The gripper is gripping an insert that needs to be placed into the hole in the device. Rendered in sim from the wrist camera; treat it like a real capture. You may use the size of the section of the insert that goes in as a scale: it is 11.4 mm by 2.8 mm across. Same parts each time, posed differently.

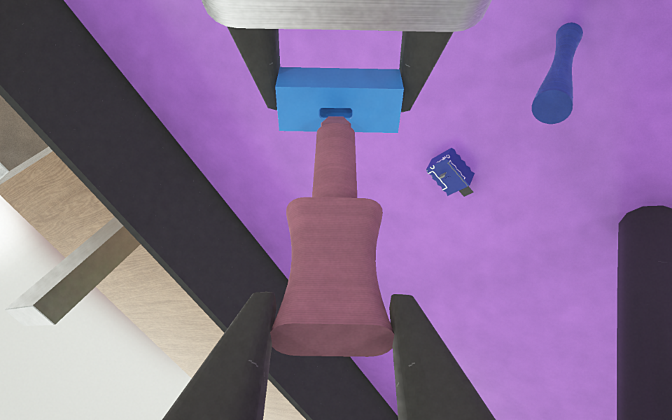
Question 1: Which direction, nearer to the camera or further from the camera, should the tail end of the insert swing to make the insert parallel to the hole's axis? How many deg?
0 degrees
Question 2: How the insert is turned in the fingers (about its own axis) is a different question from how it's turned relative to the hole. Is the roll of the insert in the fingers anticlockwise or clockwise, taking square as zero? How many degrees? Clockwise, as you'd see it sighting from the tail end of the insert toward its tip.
0 degrees
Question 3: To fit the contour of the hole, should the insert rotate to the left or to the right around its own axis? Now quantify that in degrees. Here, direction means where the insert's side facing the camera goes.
0 degrees
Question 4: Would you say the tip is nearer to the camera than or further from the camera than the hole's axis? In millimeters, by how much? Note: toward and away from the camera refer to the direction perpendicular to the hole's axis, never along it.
0.0 mm
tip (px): (336, 118)
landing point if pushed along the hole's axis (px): (336, 113)
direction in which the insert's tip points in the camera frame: [0.01, -0.68, 0.73]

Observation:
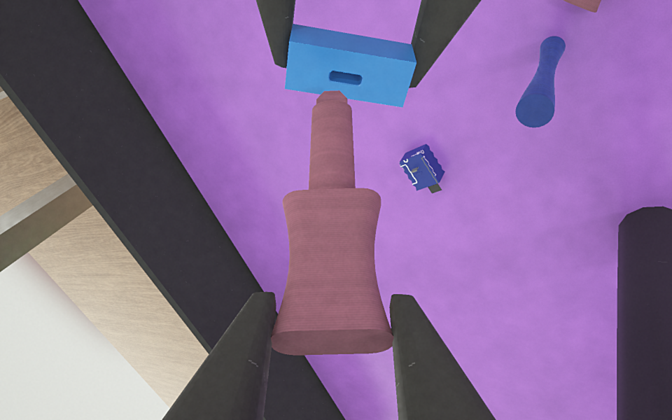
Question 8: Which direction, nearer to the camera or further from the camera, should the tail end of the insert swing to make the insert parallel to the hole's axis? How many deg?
7 degrees nearer
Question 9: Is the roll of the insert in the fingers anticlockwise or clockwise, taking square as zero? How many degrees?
3 degrees anticlockwise
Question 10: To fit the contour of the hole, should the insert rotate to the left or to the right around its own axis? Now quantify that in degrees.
12 degrees right
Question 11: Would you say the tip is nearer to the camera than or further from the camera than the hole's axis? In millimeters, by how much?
0.6 mm nearer
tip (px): (331, 92)
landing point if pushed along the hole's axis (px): (332, 77)
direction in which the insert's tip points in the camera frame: [-0.01, -0.77, 0.64]

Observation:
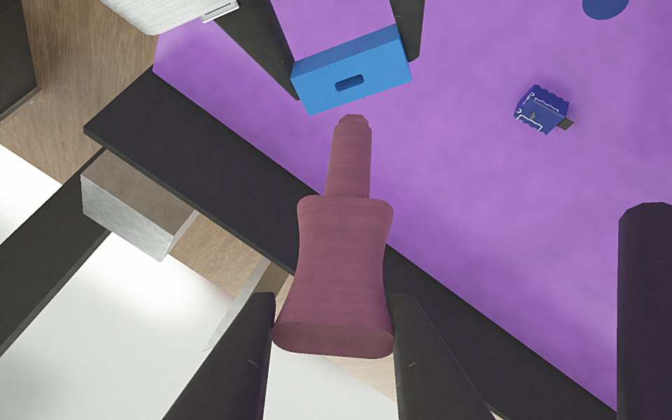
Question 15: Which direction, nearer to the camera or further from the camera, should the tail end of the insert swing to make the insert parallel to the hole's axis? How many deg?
0 degrees
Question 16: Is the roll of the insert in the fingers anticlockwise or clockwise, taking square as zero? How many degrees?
0 degrees
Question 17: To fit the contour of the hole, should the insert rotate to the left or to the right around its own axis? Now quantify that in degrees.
23 degrees left
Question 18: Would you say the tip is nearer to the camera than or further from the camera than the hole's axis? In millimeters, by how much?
0.4 mm nearer
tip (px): (354, 115)
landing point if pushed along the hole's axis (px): (354, 82)
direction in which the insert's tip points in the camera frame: [0.08, -0.69, 0.72]

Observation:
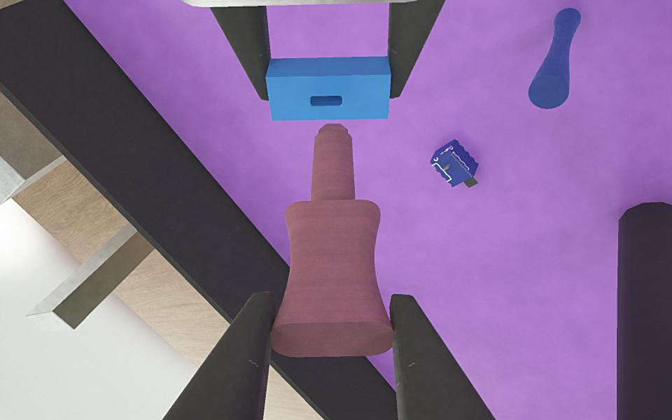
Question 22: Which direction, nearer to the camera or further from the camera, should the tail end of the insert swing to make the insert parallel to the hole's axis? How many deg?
2 degrees further
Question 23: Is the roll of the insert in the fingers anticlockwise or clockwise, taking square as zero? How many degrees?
3 degrees anticlockwise
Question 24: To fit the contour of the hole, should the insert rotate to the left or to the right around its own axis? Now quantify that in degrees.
0 degrees
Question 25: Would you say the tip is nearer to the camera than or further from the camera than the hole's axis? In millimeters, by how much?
4.4 mm further
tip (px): (333, 125)
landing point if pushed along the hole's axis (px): (333, 111)
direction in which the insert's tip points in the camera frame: [0.00, -0.65, 0.76]

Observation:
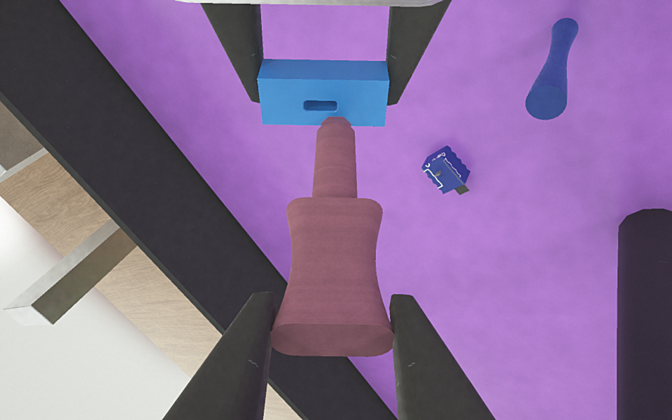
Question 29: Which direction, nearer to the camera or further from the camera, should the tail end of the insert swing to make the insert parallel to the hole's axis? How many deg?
0 degrees
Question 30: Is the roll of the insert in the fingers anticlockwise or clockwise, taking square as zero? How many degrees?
0 degrees
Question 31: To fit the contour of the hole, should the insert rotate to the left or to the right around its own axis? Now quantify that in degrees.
0 degrees
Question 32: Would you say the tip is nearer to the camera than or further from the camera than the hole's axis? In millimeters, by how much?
4.2 mm further
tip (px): (336, 118)
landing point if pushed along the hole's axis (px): (336, 116)
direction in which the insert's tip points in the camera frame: [0.01, -0.68, 0.73]

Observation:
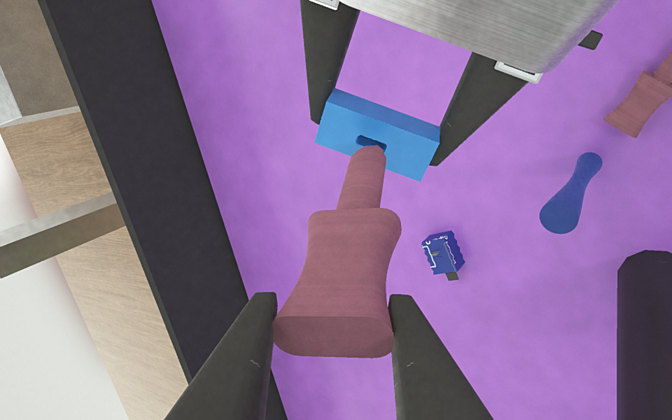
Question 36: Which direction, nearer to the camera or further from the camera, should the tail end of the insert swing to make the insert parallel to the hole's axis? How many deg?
0 degrees
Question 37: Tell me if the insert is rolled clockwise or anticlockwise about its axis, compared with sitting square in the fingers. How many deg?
10 degrees anticlockwise
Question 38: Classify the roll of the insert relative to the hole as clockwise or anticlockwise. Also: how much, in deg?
26 degrees anticlockwise
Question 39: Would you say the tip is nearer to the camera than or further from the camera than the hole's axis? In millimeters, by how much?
1.6 mm nearer
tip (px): (370, 147)
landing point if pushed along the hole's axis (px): (372, 141)
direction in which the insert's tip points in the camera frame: [0.16, -0.56, 0.81]

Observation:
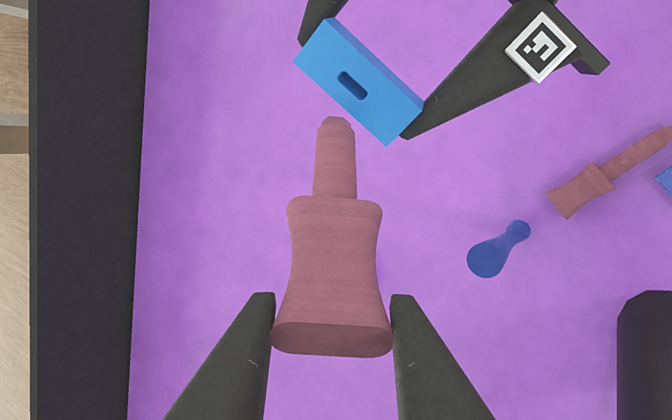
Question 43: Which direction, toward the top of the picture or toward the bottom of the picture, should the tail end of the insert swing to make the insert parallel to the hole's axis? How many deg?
17 degrees up
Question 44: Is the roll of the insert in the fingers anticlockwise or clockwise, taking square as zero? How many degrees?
5 degrees clockwise
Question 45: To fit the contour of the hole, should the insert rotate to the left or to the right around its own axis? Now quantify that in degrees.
32 degrees right
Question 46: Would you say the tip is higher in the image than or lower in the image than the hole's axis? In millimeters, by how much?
12.2 mm lower
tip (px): (336, 118)
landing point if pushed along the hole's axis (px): (336, 117)
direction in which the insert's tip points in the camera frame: [0.01, -0.68, 0.73]

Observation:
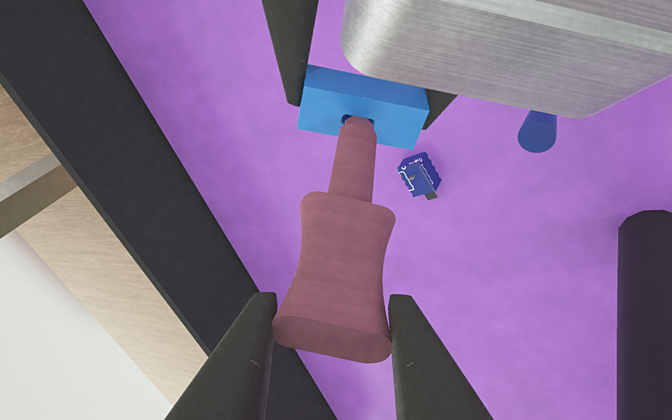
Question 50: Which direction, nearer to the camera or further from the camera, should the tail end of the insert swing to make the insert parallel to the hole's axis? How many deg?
3 degrees further
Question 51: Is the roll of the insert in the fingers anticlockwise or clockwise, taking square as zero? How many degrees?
12 degrees clockwise
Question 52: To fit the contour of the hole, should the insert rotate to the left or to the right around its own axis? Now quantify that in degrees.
0 degrees
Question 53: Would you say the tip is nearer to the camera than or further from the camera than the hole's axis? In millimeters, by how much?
2.2 mm nearer
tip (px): (360, 118)
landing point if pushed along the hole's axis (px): (360, 117)
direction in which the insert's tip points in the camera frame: [0.11, -0.68, 0.73]
